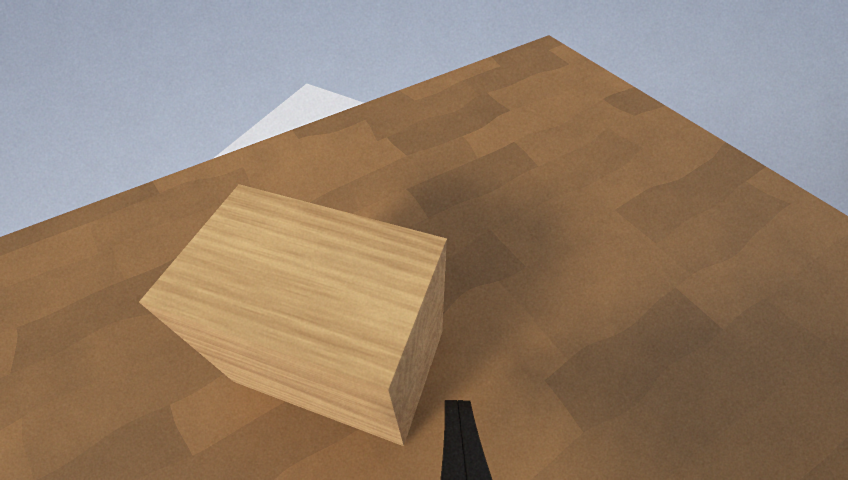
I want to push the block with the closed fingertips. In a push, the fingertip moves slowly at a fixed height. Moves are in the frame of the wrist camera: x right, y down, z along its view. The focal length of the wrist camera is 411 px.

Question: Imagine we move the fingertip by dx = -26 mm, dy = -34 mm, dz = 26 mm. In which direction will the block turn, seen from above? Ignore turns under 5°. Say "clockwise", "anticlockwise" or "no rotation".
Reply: anticlockwise

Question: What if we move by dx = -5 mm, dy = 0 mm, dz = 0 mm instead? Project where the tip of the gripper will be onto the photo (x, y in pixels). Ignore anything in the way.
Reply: (445, 406)

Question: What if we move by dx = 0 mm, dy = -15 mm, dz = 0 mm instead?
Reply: (457, 369)
